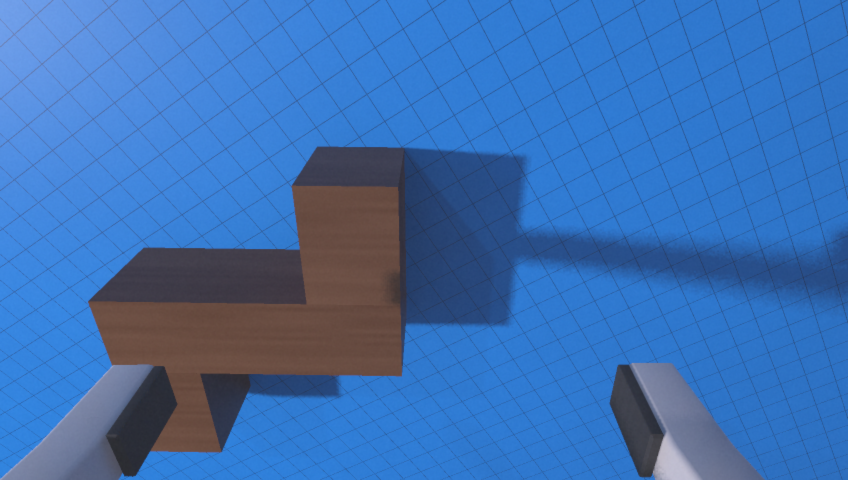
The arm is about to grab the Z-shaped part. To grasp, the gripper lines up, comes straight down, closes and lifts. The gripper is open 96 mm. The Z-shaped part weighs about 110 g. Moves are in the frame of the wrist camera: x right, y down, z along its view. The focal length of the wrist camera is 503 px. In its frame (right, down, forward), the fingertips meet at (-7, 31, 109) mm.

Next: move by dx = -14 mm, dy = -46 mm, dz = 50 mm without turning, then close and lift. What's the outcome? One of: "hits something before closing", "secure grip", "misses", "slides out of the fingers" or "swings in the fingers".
secure grip
